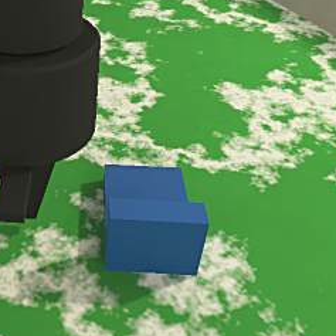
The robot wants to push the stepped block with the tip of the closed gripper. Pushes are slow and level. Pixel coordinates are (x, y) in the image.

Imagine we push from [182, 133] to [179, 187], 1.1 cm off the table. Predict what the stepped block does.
It slides, and turns clockwise by about 5° (seen from above).
